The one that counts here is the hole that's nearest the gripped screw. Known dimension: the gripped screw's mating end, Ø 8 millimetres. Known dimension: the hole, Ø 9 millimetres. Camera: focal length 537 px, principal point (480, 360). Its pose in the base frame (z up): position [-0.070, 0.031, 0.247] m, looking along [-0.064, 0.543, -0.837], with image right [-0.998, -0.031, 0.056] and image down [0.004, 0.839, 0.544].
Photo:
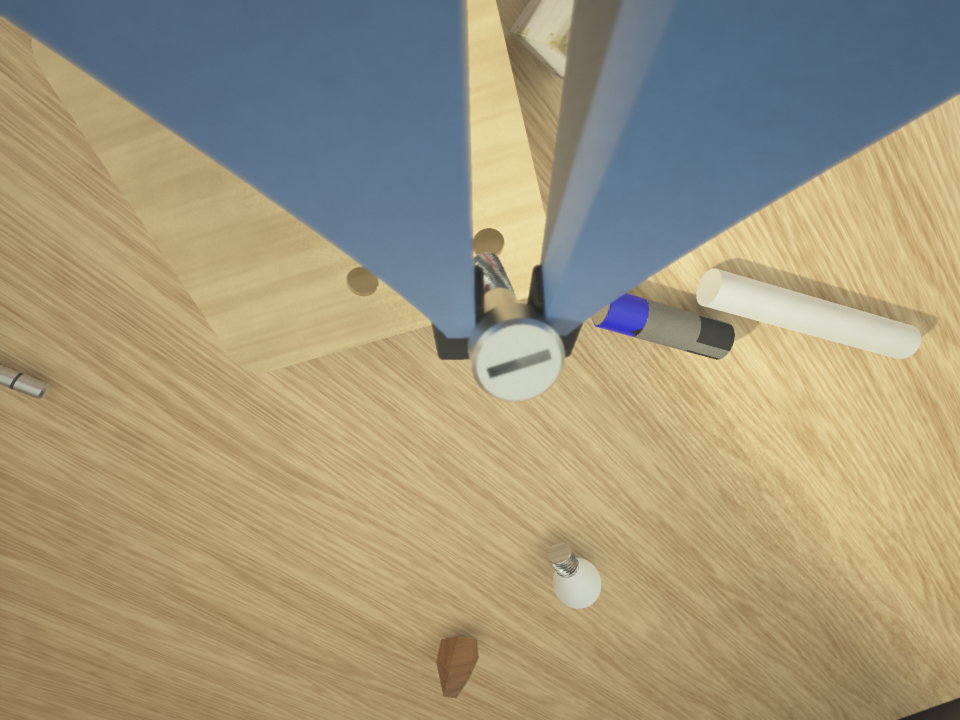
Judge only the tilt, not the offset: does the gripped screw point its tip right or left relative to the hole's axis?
left
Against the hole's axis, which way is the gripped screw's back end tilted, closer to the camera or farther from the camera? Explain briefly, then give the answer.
Tip at (485, 267)
50 mm back along its center line: (518, 362)
If it were straight, that would be at (505, 389)
The difference has a component of 22.6 px closer to the camera
At about 5.04 px/mm, that's 22.6 / 5.04 = 4.5 mm
Its back end leans asin(4.5 / 50) = 5° that way, so its tip points farther from the camera
=> closer
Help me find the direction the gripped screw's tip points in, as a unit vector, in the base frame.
[0.04, 0.10, -0.99]
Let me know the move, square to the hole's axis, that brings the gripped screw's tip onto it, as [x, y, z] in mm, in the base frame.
[-2.2, 1.8, 0.0]
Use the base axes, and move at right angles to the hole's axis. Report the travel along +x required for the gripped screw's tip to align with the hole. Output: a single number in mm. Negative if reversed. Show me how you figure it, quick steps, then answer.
Move right ≈ 1.8 mm, along [-0.98, -0.20, 0.00]
Move farther from the camera ≈ 2.2 mm, along [-0.20, 0.98, 0.00]
x: 1.8 × -0.98 + 2.2 × -0.2 = -2.2 mm
=> -2.2
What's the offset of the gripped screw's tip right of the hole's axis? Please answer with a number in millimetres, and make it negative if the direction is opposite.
-1.8
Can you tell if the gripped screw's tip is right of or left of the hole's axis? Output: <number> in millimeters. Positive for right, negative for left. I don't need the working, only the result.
-1.8
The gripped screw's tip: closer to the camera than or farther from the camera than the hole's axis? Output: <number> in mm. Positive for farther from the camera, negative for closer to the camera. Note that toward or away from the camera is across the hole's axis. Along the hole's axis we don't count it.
-2.2
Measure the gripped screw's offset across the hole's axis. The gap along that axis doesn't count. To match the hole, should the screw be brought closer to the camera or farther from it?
Farther
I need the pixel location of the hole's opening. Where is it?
(488, 243)
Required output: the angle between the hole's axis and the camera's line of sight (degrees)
21°
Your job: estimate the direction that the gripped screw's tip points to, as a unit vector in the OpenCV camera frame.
[-0.10, -0.46, 0.88]
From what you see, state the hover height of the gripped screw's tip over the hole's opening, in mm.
20.2 mm
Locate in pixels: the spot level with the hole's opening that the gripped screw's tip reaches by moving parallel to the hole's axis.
(480, 237)
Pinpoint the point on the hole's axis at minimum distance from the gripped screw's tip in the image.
(494, 274)
